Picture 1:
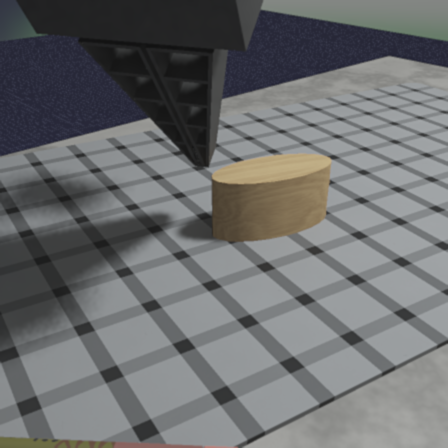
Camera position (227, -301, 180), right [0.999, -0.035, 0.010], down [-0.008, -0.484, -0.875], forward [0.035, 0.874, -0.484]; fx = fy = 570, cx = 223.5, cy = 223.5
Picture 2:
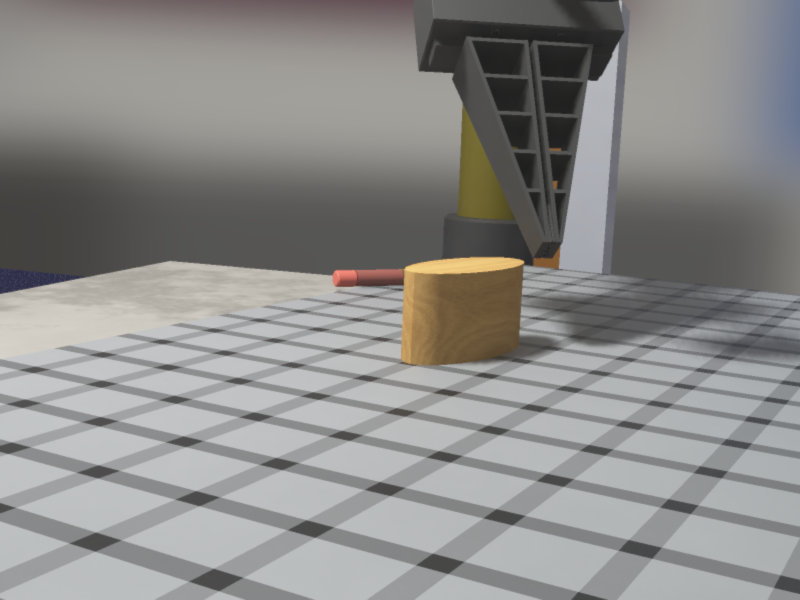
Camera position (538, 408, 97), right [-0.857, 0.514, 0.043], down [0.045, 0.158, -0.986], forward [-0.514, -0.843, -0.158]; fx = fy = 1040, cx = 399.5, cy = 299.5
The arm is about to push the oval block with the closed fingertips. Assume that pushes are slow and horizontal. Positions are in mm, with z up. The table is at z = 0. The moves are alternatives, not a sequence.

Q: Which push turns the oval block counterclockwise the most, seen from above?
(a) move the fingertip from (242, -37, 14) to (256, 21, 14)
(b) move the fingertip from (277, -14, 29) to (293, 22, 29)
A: (b)

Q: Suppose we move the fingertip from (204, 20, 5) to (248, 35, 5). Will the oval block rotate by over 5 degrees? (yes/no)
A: no

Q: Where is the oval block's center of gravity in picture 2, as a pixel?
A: (464, 307)

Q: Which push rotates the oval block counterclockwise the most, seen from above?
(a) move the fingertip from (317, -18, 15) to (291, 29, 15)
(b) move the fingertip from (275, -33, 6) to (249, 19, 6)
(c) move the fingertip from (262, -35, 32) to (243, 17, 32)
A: (a)

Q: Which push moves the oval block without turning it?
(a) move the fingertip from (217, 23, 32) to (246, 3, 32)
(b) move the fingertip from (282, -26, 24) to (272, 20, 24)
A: (b)
